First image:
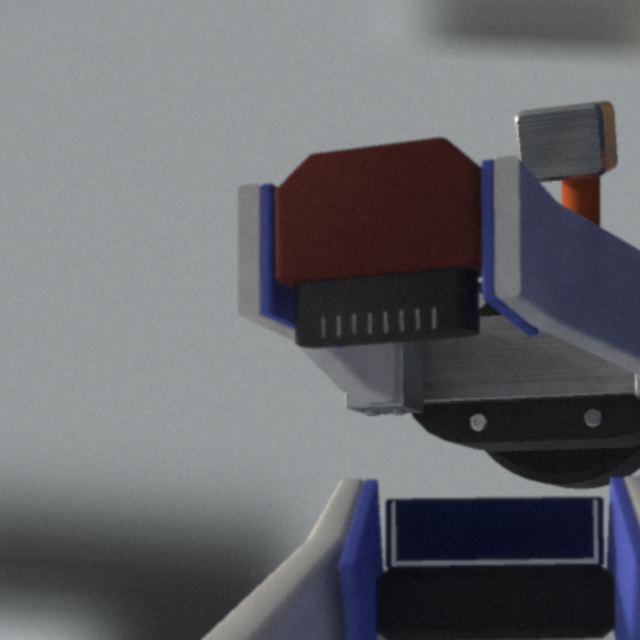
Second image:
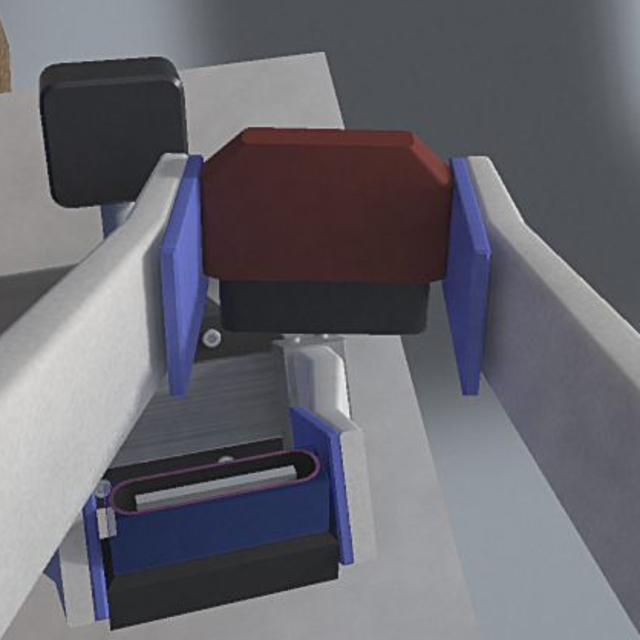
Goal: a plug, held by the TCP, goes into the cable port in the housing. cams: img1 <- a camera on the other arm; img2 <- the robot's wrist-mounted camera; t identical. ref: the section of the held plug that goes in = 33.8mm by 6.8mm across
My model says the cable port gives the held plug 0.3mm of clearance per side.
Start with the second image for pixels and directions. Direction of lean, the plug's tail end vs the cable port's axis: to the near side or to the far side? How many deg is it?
far side, 0.9 degrees
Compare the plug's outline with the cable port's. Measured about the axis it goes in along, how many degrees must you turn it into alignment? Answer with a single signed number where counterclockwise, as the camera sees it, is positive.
+16.1 degrees
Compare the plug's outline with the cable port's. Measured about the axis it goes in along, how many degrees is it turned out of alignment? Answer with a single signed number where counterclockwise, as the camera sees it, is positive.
-16.1 degrees
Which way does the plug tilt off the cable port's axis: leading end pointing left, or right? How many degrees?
left, 0.6 degrees
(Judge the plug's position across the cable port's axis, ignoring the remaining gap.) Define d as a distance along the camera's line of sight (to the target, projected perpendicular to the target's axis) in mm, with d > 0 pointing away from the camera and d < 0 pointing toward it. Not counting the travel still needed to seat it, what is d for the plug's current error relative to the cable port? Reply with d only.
4
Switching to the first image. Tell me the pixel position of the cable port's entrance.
(494, 498)
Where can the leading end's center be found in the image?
(385, 339)
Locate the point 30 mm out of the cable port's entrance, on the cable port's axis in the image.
(492, 327)
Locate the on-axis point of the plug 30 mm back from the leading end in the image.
(382, 168)
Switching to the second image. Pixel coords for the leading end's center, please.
(324, 324)
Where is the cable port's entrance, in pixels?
(217, 480)
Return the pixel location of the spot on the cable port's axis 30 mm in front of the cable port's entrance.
(210, 330)
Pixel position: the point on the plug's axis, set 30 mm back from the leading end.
(328, 154)
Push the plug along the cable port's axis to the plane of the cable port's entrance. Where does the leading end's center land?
(322, 459)
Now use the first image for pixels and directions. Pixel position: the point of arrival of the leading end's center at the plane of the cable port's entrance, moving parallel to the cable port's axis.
(386, 500)
